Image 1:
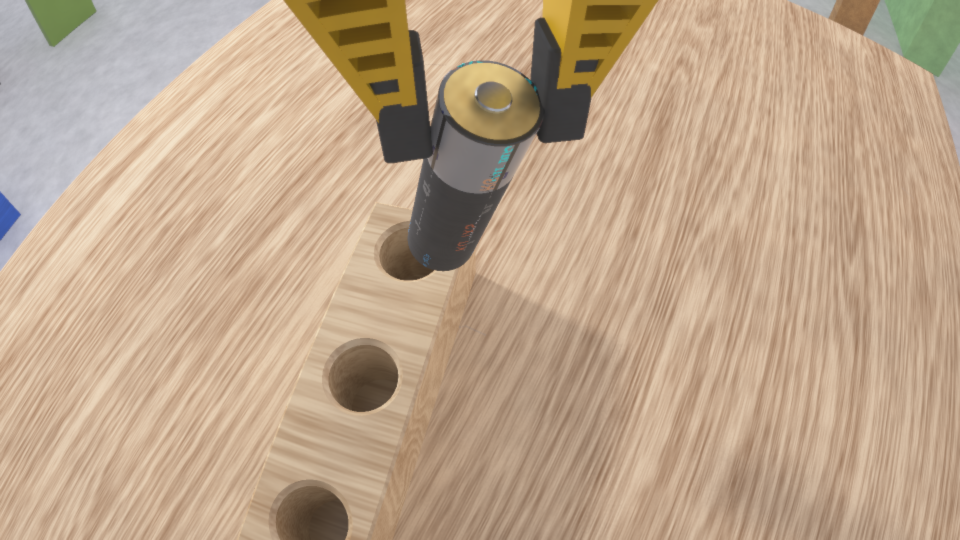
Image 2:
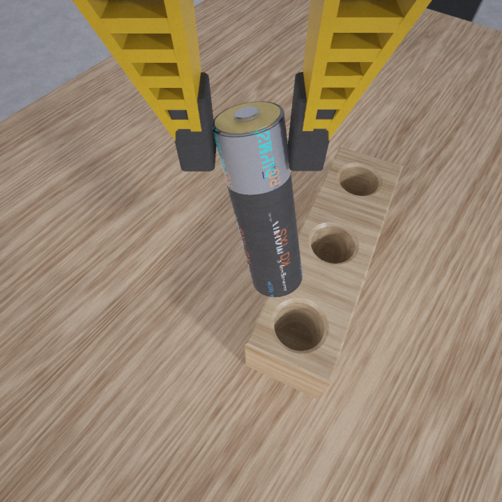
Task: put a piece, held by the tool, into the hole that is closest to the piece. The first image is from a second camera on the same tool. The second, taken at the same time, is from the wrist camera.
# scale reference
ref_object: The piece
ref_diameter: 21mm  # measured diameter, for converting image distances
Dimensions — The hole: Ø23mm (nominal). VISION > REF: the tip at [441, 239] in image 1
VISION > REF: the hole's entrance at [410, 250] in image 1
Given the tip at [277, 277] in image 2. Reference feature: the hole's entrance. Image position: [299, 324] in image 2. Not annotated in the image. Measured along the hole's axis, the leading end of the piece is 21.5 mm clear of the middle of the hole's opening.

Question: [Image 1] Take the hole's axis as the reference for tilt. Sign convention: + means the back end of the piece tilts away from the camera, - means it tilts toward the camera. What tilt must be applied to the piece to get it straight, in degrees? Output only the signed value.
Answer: +14
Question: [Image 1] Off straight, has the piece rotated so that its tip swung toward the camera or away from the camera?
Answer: Away from the camera
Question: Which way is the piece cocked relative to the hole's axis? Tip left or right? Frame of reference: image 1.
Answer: left
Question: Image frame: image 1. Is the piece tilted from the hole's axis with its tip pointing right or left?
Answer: left
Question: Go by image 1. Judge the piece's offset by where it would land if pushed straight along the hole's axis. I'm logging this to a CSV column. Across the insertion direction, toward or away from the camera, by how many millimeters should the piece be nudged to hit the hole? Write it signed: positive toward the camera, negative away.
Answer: -13
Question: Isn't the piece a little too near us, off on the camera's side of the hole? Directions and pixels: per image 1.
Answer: Yes
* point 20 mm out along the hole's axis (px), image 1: [403, 216]
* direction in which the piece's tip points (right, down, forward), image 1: [-0.20, 0.33, 0.92]
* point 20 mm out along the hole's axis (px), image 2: [305, 307]
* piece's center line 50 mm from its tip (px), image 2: [258, 176]
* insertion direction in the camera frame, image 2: [0.00, 0.52, 0.85]
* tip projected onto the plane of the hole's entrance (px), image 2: [274, 299]
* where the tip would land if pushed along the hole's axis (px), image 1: [445, 275]
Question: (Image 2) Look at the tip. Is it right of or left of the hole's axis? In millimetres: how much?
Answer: left, 14 mm
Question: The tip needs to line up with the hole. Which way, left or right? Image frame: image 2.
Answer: right
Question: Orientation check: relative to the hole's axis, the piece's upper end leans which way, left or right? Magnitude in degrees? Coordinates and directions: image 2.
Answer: left, 13°
